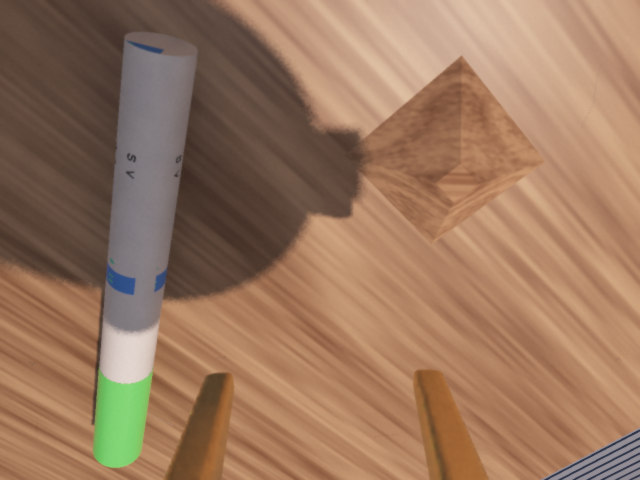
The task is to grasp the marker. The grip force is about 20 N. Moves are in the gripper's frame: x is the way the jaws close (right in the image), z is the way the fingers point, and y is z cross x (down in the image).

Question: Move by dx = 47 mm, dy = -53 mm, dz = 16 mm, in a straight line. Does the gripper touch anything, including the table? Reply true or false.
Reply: false
